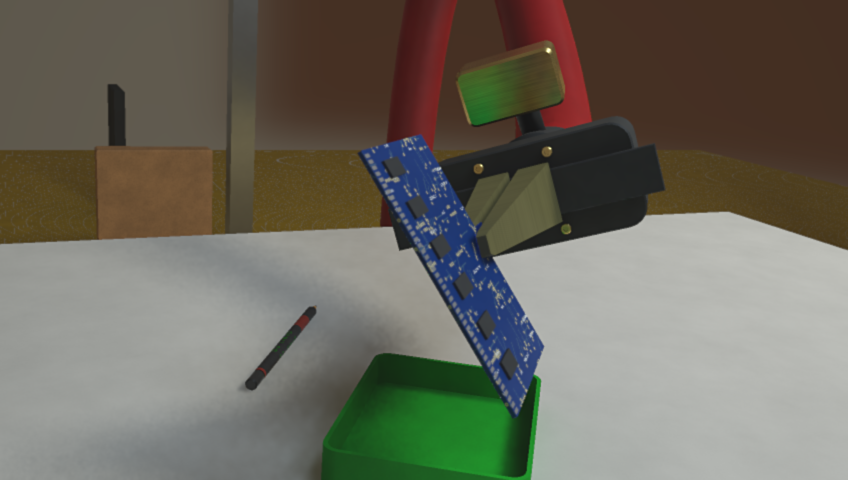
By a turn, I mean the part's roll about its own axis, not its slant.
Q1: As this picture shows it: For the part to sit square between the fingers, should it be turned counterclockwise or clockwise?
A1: Clockwise

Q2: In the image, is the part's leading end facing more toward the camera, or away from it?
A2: Toward

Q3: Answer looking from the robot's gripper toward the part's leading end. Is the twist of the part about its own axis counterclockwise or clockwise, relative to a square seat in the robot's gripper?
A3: Clockwise
